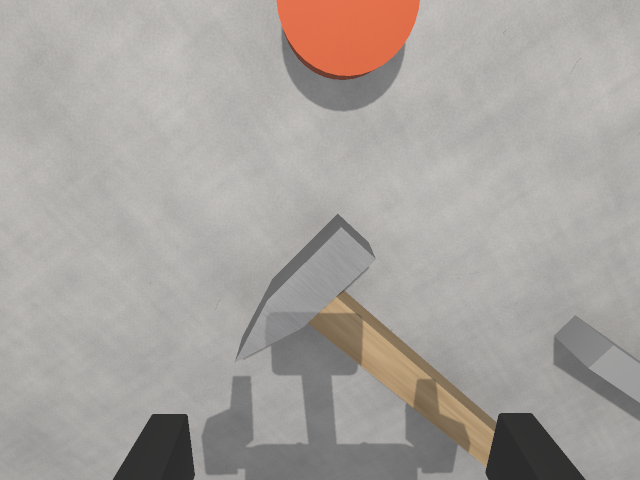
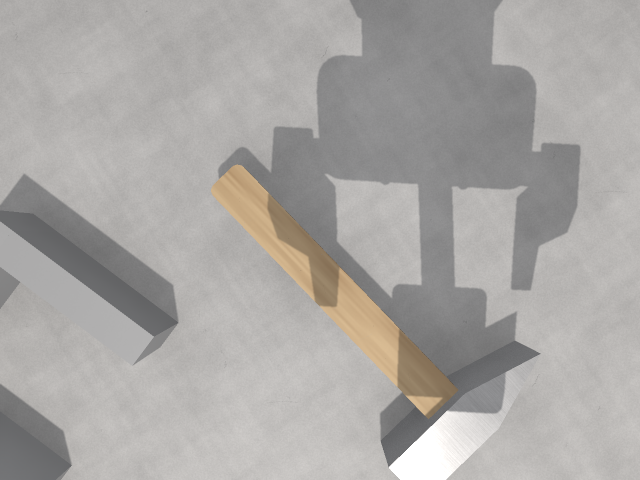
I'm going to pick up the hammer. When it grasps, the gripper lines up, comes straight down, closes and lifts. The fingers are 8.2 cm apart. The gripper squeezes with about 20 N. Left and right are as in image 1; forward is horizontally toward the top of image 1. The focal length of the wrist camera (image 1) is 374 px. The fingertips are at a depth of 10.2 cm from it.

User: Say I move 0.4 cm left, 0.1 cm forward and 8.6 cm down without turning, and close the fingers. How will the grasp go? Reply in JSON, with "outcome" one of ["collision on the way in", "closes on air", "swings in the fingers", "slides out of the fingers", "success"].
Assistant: {"outcome": "success"}
